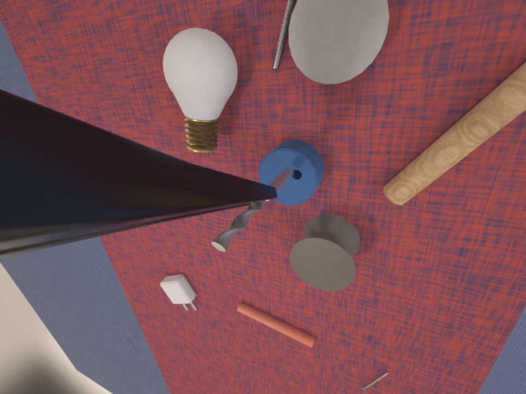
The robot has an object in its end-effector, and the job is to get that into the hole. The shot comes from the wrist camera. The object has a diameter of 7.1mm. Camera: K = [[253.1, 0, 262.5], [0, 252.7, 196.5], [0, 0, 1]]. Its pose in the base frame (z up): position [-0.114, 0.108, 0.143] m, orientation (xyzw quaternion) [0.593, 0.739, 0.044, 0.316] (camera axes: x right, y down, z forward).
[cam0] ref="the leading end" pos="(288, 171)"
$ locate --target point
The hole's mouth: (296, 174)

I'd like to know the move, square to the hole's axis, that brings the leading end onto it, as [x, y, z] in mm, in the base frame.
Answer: [5.1, 3.8, 0.0]
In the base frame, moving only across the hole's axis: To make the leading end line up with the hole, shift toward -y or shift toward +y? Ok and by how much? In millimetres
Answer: +y, 3.8 mm
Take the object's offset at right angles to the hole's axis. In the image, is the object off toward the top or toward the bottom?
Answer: Top
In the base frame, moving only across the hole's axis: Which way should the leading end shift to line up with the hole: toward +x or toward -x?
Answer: +x
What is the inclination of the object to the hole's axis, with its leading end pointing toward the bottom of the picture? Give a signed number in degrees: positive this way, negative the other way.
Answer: 0
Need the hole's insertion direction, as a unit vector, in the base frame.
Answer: [0.00, 0.00, -1.00]
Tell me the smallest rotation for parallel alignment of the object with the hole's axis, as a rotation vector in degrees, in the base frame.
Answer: [0, 0, 0]
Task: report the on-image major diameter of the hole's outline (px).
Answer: 11 px
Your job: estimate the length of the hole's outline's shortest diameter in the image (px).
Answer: 10 px
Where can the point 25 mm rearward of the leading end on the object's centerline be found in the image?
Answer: (275, 186)
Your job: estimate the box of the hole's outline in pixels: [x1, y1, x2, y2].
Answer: [291, 169, 301, 179]
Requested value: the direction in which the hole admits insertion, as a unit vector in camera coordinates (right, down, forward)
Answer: [0.42, -0.44, 0.80]
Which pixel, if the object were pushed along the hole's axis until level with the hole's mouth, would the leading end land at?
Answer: (292, 167)
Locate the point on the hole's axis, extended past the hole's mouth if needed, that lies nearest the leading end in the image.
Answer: (292, 179)
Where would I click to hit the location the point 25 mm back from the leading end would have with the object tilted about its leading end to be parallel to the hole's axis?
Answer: (275, 186)
